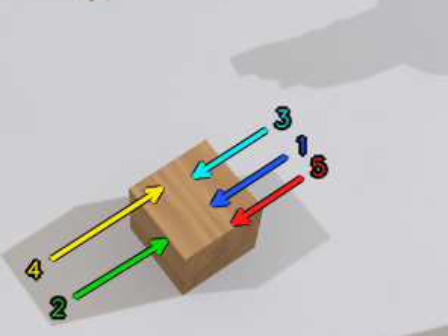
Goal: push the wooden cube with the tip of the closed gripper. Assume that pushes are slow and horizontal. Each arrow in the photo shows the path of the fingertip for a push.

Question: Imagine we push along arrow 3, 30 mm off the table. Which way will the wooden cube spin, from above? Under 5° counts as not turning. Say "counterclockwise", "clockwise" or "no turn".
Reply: counterclockwise
